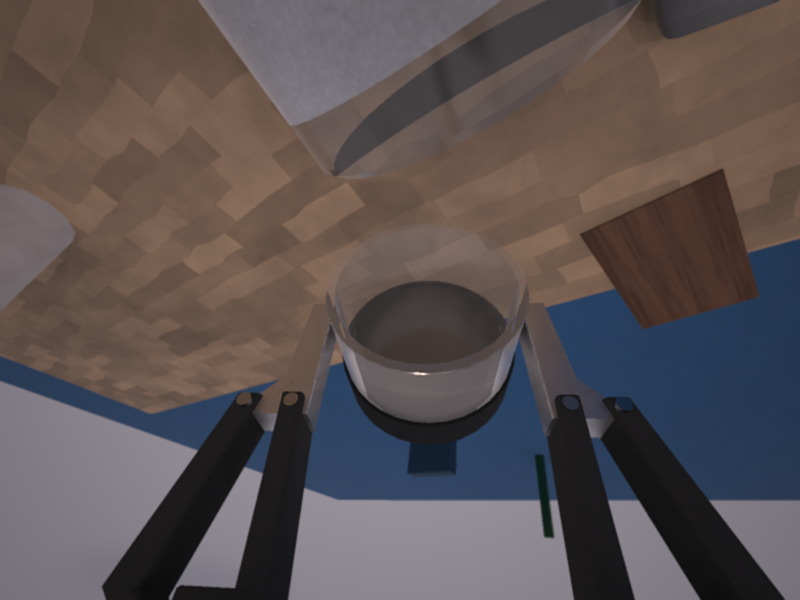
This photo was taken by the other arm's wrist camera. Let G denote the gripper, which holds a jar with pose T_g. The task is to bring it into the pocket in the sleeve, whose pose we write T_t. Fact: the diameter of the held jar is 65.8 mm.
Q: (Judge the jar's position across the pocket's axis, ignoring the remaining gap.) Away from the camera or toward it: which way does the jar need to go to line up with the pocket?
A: away

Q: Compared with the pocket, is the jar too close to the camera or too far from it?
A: Too close

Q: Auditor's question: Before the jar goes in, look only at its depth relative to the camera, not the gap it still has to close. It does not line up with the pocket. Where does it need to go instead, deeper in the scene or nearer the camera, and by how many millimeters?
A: Deeper in the scene, 8 mm

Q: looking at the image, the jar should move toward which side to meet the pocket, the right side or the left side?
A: the left side

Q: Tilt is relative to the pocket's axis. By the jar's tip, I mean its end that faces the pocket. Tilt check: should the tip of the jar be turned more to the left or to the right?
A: left

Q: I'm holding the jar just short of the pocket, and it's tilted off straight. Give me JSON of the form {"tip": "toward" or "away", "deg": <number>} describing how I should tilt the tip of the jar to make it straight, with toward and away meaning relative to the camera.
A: {"tip": "away", "deg": 5}
